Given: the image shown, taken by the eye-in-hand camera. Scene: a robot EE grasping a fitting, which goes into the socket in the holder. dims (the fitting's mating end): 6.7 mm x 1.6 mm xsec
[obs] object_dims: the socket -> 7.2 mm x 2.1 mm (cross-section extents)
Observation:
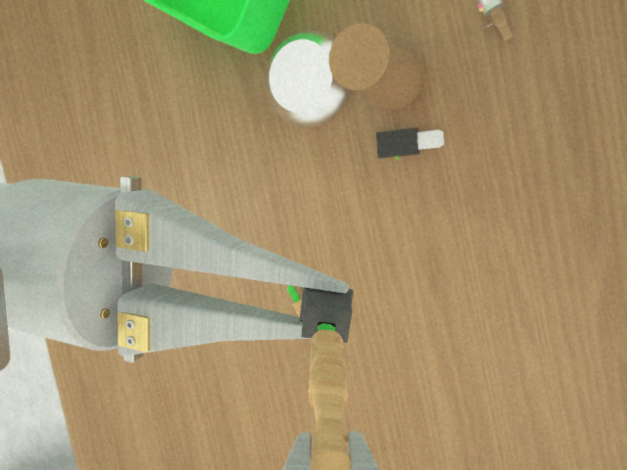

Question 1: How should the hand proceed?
It's lined up and straight, so slide it straight in.

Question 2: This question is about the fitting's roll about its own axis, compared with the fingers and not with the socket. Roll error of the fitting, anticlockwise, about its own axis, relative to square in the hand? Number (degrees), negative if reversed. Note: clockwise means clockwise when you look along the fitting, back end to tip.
-9
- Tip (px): (326, 324)
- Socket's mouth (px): (326, 324)
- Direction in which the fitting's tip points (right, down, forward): [0.00, -0.22, 0.97]
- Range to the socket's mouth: 18.9 cm
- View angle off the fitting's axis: 24 degrees
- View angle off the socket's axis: 24 degrees

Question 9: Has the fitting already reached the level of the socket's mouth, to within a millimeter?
Yes
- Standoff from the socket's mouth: 0 mm
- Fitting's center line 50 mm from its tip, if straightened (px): (328, 396)
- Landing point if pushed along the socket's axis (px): (326, 324)
